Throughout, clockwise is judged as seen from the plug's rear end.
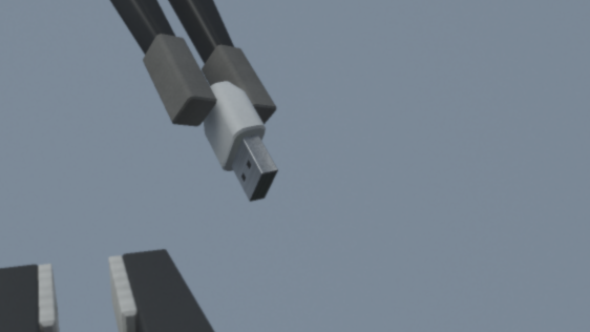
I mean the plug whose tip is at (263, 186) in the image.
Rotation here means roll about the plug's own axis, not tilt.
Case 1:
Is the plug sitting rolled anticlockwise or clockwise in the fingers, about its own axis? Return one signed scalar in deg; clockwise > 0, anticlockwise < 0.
21

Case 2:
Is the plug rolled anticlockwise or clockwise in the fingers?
Clockwise
